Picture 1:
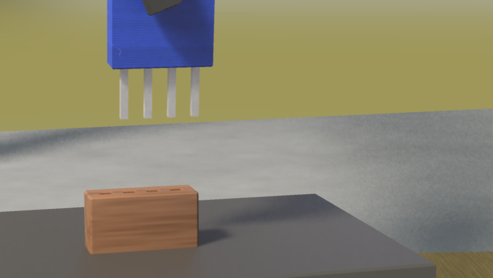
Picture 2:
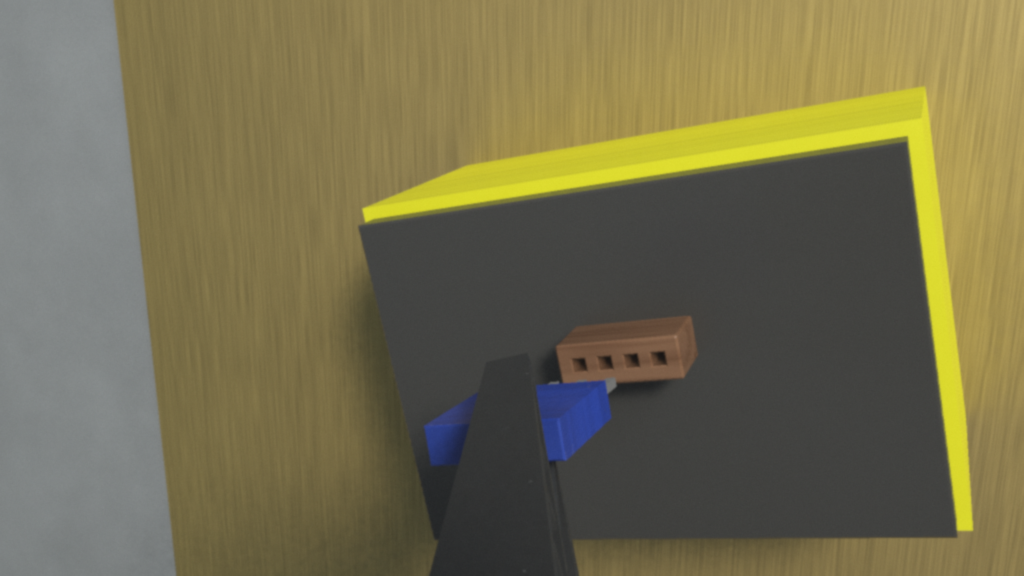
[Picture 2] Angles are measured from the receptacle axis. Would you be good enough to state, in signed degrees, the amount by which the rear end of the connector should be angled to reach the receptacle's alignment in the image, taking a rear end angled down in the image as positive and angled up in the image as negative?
+6°
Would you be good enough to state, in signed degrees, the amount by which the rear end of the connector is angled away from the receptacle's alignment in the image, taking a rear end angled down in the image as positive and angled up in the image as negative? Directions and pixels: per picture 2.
-6°
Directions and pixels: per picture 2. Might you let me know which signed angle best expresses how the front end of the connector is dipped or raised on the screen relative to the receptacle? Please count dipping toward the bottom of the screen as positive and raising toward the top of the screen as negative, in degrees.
+6°
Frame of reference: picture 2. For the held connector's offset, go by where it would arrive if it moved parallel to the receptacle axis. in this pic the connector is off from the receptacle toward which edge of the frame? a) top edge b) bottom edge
a
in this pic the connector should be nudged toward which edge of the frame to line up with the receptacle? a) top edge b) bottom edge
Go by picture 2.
b
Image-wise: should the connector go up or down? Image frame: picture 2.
Down
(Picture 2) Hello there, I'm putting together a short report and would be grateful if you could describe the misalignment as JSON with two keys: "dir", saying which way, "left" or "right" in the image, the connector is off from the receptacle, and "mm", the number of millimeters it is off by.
{"dir": "left", "mm": 4.1}
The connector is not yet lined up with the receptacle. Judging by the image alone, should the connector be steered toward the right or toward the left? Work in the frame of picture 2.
Toward the right
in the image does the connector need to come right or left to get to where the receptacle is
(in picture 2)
right
